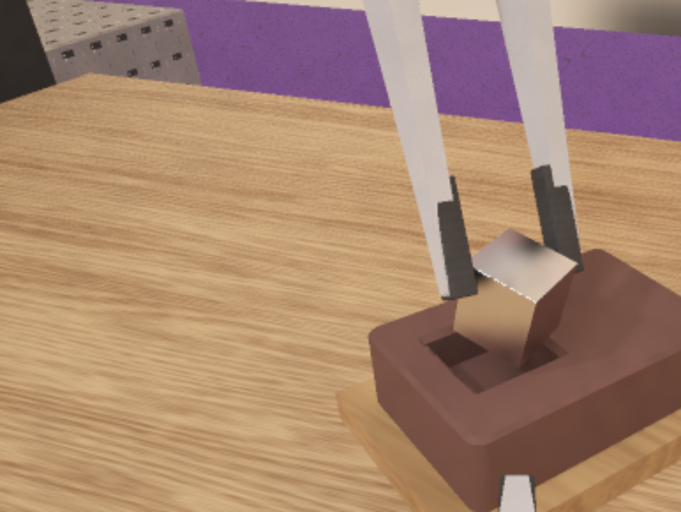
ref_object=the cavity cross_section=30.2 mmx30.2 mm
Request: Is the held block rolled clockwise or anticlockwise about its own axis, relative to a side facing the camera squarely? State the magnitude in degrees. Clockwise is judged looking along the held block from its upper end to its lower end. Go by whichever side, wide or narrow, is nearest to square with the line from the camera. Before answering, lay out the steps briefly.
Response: Across its lower end, its midline runs from [475, 310] to [539, 347]
Square to the camera, that would run from [469, 319] to [544, 337]
So it's rolled about 24° clockwise
So: 24 deg clockwise

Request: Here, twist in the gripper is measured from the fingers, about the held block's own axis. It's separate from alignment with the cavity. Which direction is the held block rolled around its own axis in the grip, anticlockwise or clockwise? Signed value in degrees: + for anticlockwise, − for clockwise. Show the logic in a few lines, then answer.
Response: Across its lower end, its midline runs from [475, 310] to [539, 347]
Square in the fingers, that would run from [487, 304] to [527, 354]
So it's rolled about 26° anticlockwise
So: 26

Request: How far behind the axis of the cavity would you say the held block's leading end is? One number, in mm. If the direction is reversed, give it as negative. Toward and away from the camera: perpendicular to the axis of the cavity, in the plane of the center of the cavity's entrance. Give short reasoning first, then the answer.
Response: Lower end at [506, 328], cavity at [492, 345]
Gap along the axis ≈ 7.9 mm
Pushed straight in, it lands at [507, 350]
Its miss has a component of 4.5 px toward the viewer
Scale that way ≈ 1.91 px/mm
Offset = 4.5 / 1.91 = 2.4 mm
So: -2.4

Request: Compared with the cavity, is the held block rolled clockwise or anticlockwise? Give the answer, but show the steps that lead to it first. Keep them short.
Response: Across its lower end, its midline runs from [475, 310] to [539, 347]
Matched to the cavity, that would run from [486, 304] to [528, 353]
So it's rolled about 23° anticlockwise
So: Anticlockwise

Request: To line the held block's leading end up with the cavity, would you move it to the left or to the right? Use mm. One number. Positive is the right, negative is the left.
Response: -4.6

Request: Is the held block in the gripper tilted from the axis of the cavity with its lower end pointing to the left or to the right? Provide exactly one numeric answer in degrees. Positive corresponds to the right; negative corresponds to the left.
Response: -10

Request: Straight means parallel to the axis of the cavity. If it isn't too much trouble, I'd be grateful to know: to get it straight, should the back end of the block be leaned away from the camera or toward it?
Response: Away

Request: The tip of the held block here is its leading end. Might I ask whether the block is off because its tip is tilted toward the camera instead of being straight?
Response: No

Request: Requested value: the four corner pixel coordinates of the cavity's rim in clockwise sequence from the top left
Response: [424, 339], [504, 308], [560, 352], [477, 389]

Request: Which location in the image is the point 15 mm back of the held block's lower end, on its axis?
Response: [515, 290]

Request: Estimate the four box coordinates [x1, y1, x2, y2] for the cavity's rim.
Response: [424, 308, 560, 389]

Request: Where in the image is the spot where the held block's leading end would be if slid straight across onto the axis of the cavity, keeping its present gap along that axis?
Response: [491, 324]

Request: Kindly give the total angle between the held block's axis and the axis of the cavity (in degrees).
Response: 13
